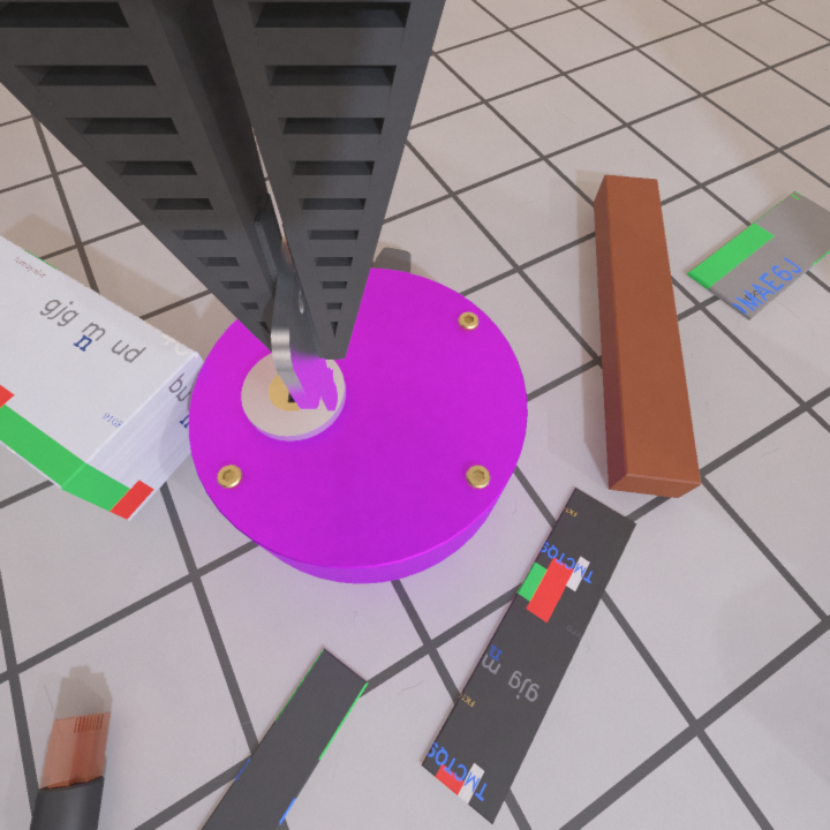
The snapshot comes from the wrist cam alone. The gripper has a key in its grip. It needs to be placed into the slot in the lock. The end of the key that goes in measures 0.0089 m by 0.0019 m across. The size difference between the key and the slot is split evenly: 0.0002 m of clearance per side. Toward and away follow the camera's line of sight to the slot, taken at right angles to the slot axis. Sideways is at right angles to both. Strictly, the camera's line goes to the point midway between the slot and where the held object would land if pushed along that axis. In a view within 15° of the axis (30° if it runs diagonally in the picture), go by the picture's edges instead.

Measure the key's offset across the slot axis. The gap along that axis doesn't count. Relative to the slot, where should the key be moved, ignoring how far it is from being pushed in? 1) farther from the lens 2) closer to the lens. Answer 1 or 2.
1
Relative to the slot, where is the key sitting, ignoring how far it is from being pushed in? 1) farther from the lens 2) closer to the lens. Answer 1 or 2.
2
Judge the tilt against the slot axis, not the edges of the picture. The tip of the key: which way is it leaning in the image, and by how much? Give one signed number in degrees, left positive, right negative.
-3°
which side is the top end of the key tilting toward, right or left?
left
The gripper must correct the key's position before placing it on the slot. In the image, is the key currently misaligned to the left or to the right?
To the right
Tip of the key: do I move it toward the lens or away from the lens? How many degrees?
Toward the lens, 6°
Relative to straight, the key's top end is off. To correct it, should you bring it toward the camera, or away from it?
away
